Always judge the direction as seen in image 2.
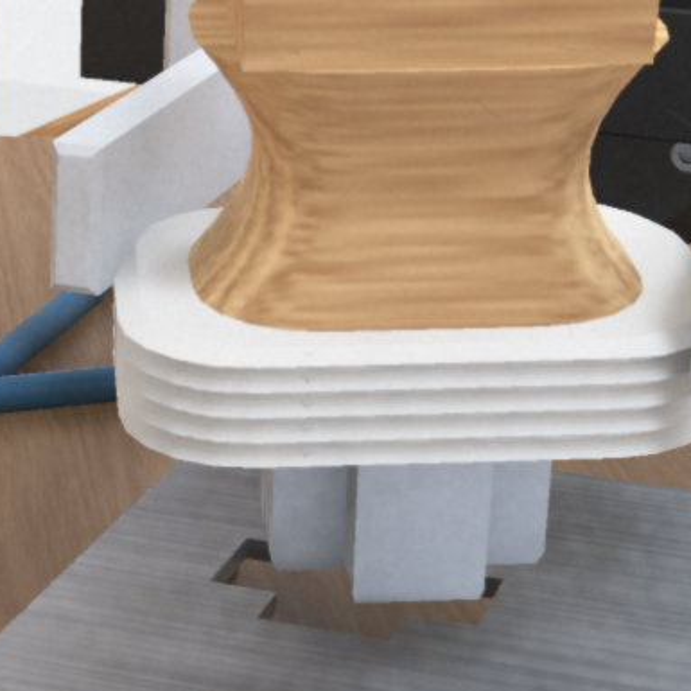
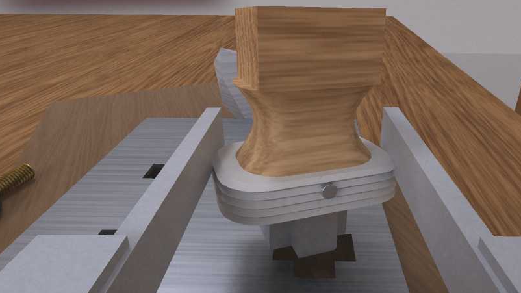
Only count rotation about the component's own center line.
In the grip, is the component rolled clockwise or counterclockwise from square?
counterclockwise

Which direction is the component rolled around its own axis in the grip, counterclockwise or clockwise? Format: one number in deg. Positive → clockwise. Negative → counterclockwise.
-21
